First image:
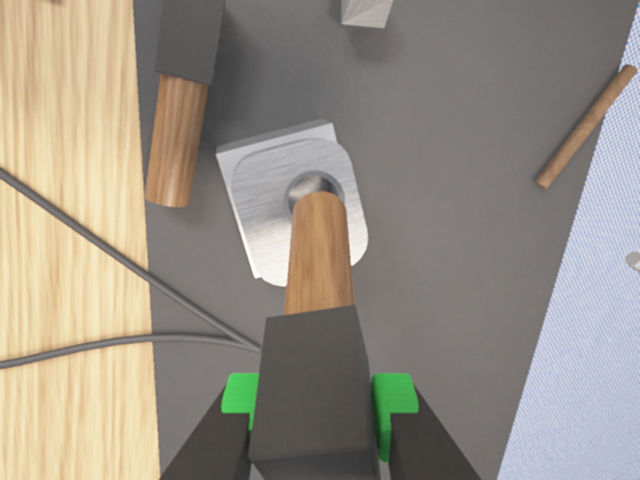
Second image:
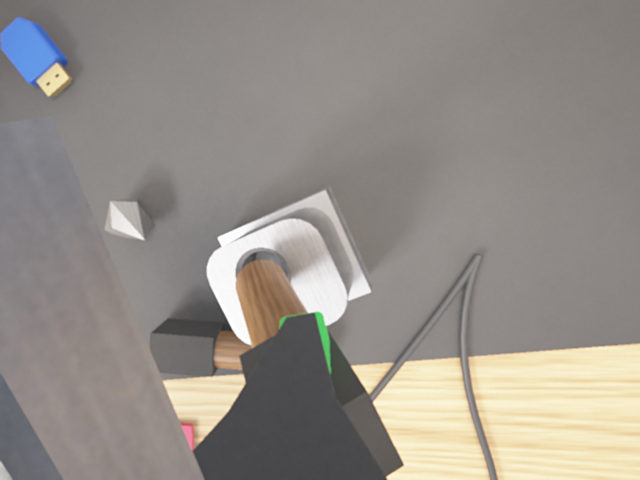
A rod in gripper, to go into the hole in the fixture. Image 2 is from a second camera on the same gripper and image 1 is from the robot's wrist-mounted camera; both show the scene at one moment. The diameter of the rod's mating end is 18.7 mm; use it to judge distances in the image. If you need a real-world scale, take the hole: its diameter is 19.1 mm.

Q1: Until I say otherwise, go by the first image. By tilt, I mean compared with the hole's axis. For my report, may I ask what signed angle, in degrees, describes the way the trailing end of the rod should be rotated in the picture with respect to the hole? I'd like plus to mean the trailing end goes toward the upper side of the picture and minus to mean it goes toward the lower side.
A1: +25.5°

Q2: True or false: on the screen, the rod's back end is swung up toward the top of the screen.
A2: False

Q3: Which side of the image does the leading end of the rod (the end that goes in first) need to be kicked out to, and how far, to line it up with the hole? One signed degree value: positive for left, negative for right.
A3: 9.1°

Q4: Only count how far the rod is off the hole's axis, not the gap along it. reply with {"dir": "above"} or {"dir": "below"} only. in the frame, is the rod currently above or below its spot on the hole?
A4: {"dir": "below"}

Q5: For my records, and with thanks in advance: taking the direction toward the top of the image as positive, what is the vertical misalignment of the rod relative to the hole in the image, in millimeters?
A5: -3 mm

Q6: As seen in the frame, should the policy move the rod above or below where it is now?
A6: Above
